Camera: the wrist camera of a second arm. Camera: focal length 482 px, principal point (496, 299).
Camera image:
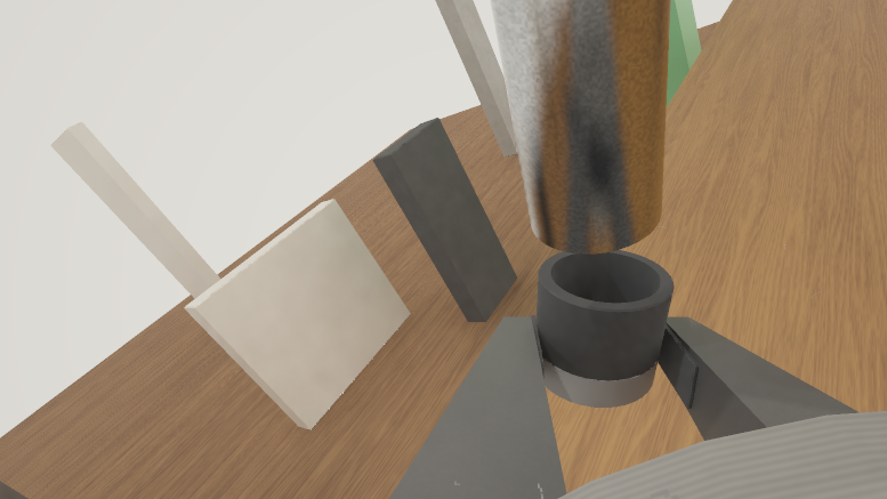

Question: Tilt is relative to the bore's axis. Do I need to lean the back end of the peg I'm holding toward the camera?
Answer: No.

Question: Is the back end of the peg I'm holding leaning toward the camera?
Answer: Yes.

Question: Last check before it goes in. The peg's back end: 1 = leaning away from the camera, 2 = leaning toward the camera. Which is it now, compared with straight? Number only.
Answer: 2

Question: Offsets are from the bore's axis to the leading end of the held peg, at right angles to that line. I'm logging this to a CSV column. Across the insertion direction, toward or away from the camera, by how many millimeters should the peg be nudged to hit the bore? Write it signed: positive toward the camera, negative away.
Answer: -23.1

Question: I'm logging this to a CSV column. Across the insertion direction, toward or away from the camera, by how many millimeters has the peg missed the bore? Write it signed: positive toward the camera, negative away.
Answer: 23.1

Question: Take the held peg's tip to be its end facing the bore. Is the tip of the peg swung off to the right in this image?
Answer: Yes.

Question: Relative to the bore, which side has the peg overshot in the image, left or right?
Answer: Left

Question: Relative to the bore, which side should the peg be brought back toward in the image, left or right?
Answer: Right
